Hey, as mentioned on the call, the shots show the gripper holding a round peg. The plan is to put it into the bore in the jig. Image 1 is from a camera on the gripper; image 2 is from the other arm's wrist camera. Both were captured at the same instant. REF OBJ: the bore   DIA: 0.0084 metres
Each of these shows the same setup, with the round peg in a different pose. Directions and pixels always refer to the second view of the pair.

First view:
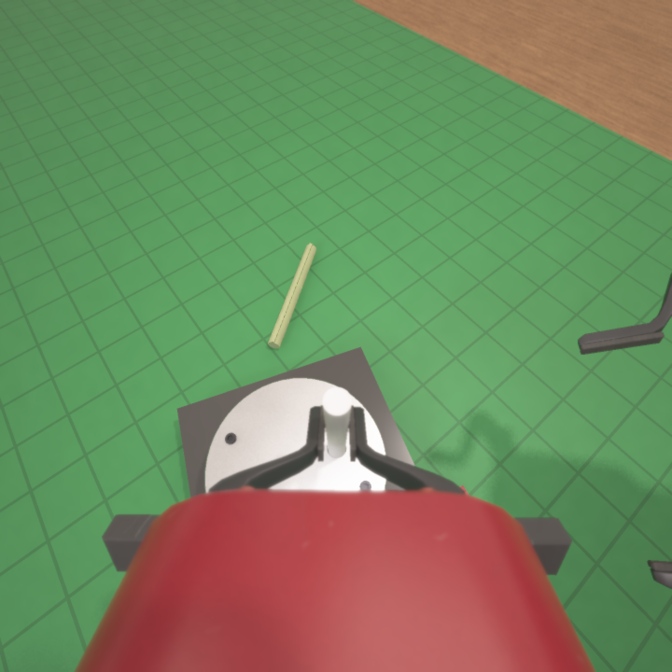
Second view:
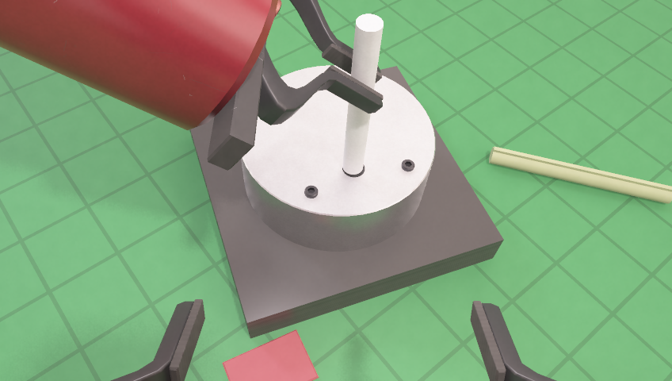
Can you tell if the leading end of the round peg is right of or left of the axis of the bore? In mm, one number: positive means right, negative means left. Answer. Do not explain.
-0.4
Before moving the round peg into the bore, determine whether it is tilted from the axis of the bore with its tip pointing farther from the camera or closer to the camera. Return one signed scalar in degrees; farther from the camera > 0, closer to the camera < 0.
0

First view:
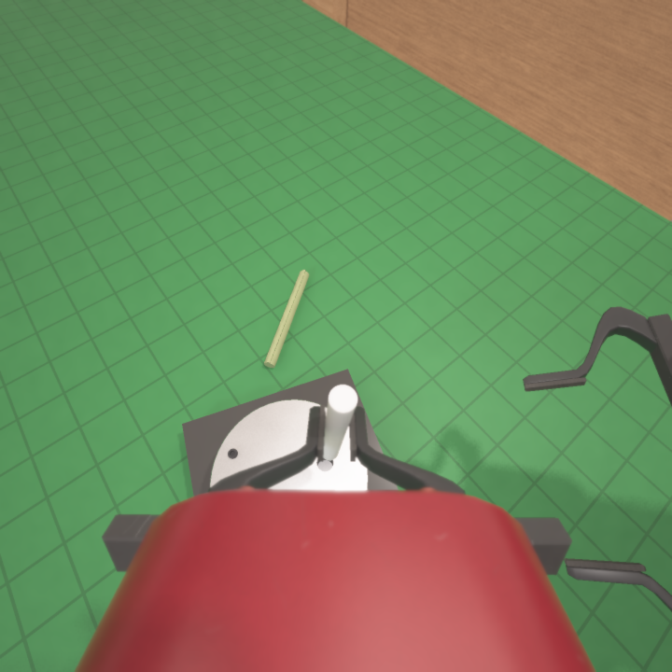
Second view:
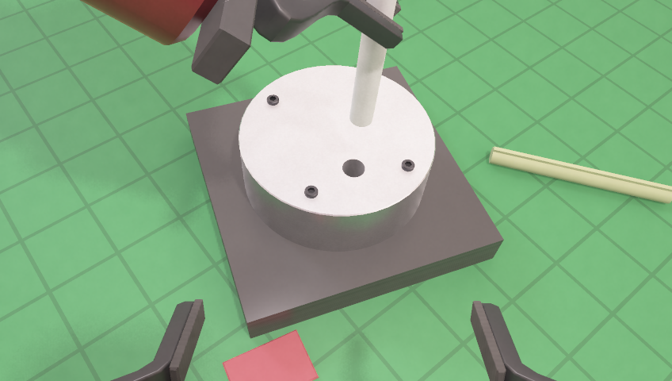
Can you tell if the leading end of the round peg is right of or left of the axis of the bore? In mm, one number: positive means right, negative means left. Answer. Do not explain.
0.3
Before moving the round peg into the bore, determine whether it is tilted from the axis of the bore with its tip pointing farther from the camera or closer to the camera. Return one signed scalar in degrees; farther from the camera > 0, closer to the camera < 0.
2

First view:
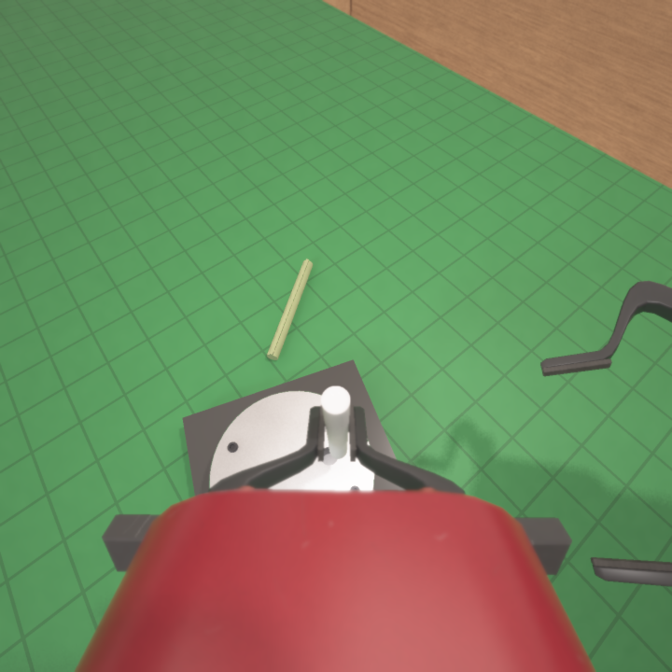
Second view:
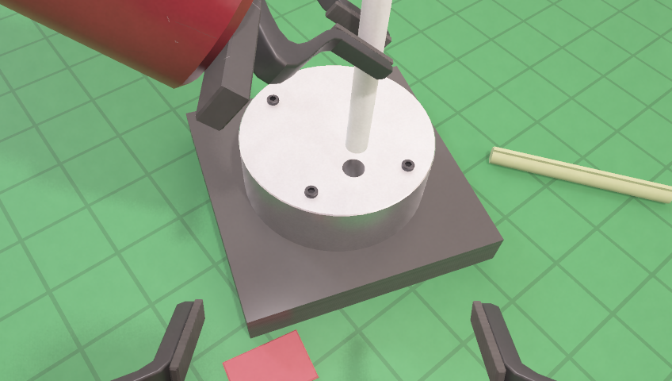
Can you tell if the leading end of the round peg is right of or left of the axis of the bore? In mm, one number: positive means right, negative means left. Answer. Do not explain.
0.0
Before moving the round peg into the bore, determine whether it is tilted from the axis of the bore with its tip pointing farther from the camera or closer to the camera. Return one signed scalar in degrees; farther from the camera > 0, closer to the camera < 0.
-1

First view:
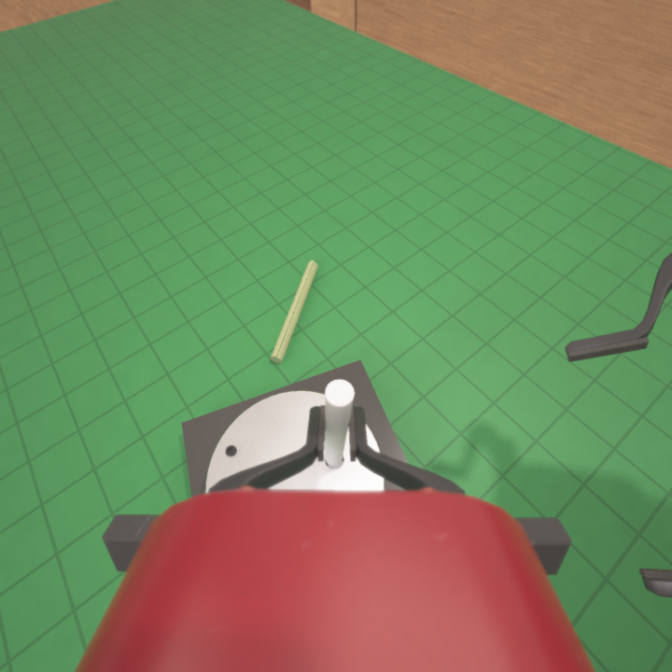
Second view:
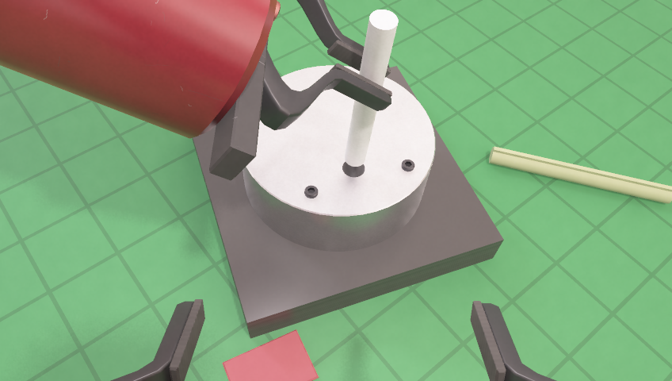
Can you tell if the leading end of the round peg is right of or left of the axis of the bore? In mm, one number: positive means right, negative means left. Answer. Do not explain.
0.0
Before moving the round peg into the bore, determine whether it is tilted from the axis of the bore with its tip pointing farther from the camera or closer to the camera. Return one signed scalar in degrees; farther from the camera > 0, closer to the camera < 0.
4

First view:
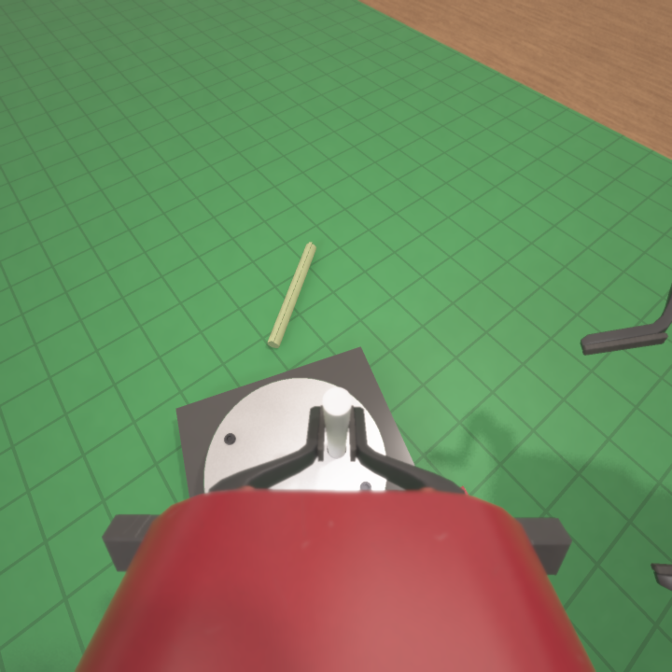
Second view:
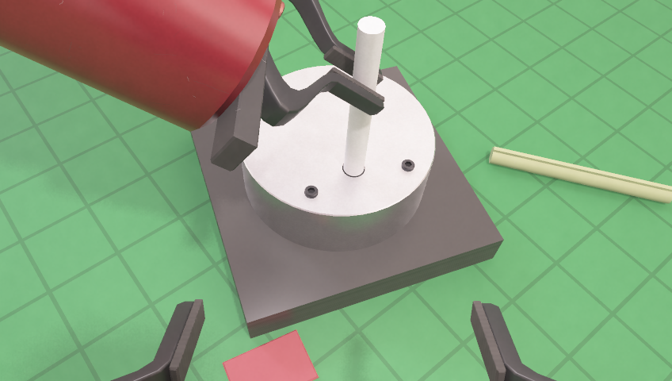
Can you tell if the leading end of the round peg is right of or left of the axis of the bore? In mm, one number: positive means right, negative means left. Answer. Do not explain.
0.0
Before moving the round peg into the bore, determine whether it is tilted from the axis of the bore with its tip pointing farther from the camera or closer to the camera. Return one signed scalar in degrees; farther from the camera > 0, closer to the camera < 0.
0
